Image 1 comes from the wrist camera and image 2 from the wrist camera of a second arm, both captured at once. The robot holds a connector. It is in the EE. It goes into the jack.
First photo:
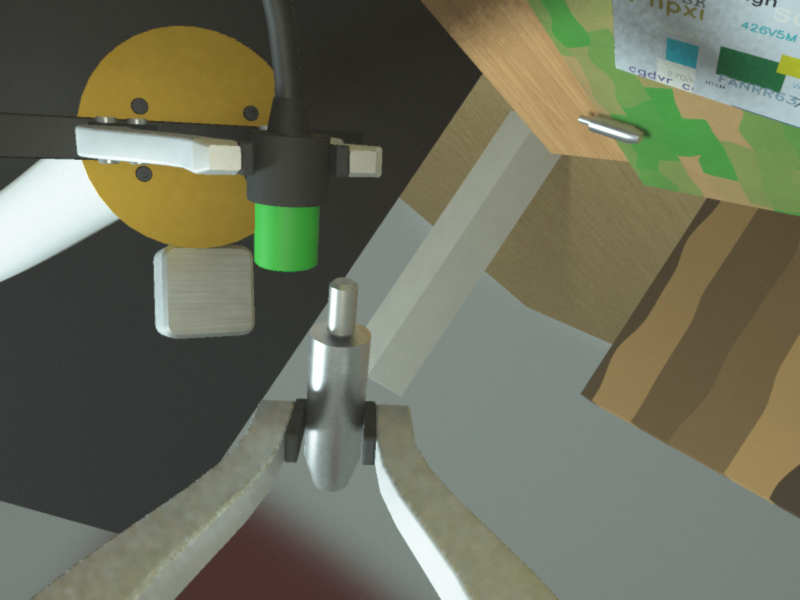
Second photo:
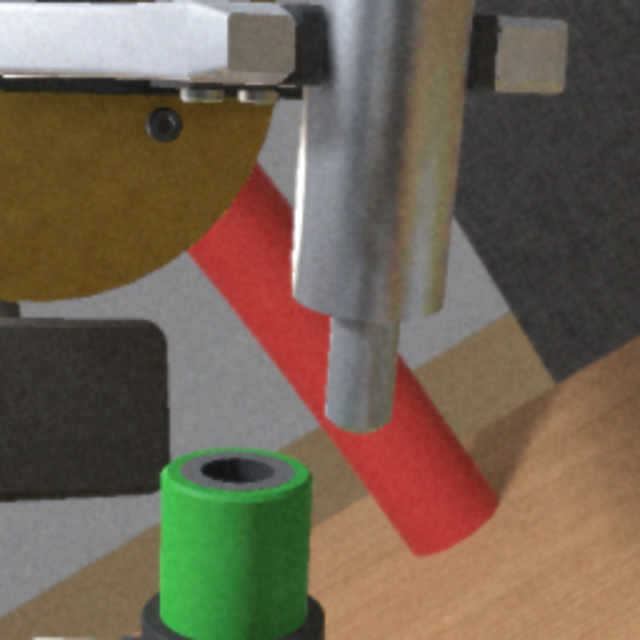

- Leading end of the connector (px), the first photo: [344, 281]
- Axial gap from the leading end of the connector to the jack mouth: 2.1 mm
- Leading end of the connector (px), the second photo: [357, 424]
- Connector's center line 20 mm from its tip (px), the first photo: [338, 372]

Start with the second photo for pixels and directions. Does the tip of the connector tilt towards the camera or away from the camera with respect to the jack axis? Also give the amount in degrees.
5.1° away

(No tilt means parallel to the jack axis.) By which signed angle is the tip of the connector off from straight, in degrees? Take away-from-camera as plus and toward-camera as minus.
+5.1°

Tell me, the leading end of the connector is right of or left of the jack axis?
Right

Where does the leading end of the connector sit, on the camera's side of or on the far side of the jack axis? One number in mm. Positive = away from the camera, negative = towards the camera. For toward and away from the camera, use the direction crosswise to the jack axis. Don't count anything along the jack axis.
+6.5
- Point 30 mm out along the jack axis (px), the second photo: [248, 77]
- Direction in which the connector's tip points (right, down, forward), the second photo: [-0.08, 0.92, 0.39]
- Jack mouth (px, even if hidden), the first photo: [286, 263]
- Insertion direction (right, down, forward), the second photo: [-0.06, 0.95, 0.31]
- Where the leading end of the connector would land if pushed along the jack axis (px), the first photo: [344, 270]
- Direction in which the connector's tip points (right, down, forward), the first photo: [0.10, -0.92, -0.39]
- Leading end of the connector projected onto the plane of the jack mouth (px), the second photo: [356, 448]
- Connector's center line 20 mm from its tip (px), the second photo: [377, 185]
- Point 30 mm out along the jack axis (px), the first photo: [283, 404]
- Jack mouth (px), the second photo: [237, 470]

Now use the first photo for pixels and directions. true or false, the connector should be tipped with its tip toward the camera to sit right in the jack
false

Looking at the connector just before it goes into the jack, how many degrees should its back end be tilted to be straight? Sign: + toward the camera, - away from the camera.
+5.2°
